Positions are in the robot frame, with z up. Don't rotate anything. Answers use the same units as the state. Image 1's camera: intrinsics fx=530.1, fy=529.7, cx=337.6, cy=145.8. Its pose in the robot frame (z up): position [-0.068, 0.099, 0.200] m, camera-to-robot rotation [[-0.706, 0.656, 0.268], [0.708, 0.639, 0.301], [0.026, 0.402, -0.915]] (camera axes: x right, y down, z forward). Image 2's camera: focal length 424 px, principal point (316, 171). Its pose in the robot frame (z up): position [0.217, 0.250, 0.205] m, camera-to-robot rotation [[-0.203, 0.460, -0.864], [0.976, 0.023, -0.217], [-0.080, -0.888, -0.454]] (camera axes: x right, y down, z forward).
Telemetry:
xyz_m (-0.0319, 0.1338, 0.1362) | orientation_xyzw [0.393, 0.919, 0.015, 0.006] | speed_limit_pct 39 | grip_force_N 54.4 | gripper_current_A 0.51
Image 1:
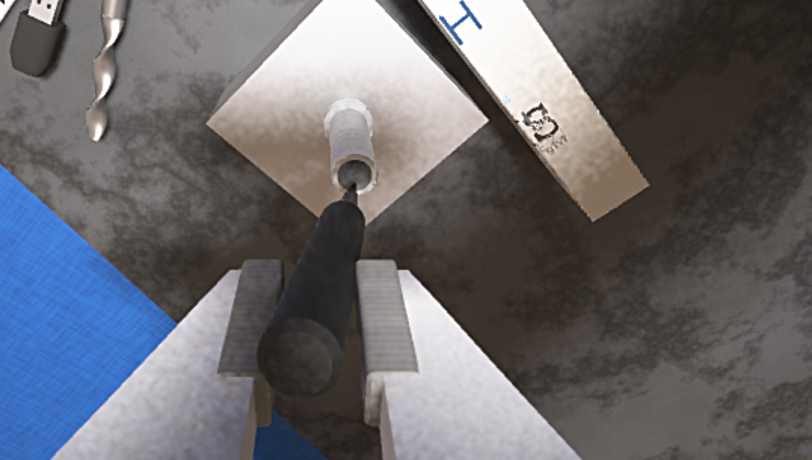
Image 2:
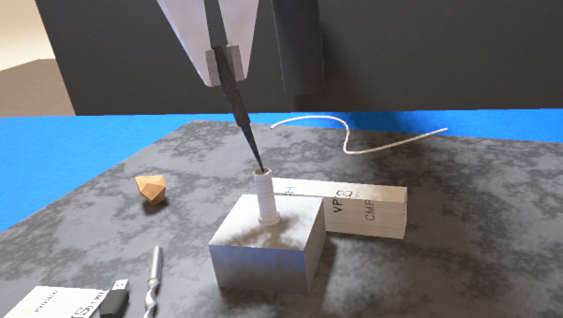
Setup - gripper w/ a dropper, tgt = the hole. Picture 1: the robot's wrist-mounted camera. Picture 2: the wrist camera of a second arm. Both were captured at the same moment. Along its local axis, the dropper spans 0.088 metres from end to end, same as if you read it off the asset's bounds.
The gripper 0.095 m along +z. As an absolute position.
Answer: (-0.0319, 0.1338, 0.2312)
